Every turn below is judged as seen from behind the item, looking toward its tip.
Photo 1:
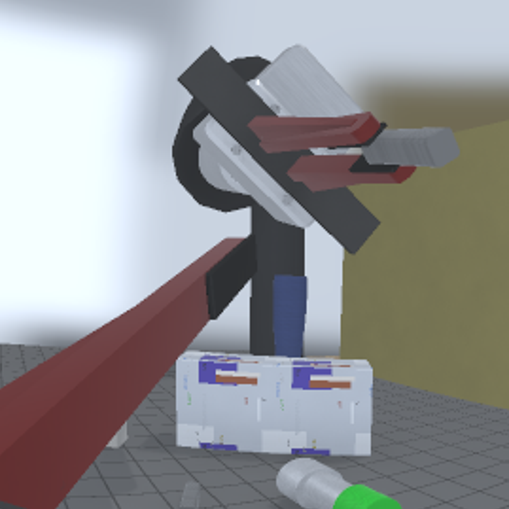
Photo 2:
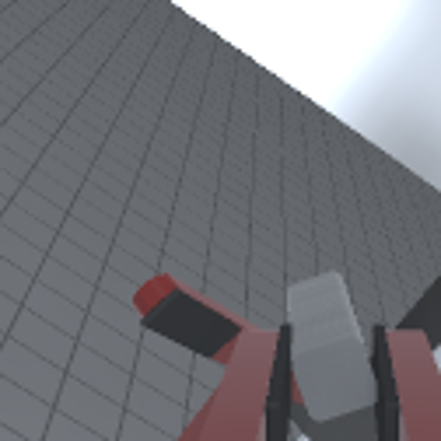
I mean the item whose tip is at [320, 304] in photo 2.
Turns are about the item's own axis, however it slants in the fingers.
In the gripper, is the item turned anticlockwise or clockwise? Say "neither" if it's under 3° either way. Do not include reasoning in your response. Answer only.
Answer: Anticlockwise
